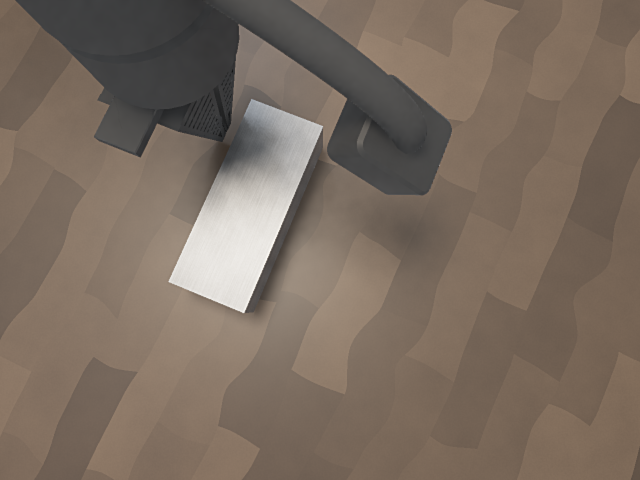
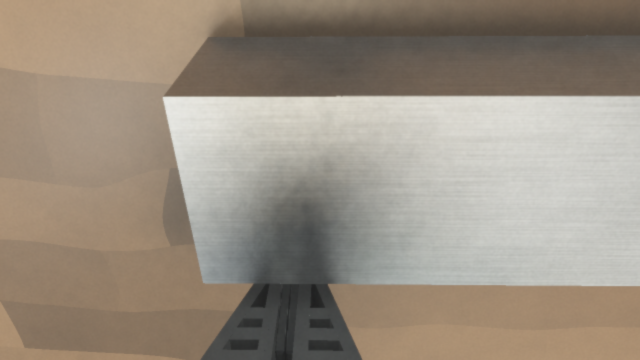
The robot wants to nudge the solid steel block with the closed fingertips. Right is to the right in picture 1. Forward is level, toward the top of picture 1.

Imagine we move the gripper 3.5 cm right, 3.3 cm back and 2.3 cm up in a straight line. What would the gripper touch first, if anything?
The solid steel block
